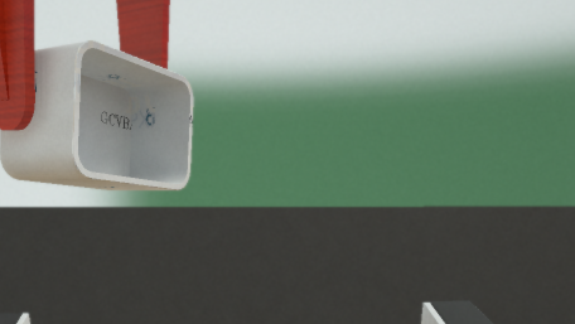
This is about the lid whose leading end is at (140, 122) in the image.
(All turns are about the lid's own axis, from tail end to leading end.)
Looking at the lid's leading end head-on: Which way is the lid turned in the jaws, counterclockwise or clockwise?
Clockwise
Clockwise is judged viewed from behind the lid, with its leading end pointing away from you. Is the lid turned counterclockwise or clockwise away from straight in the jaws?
Counterclockwise
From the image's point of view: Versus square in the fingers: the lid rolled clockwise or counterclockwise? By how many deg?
Clockwise, 6.4°
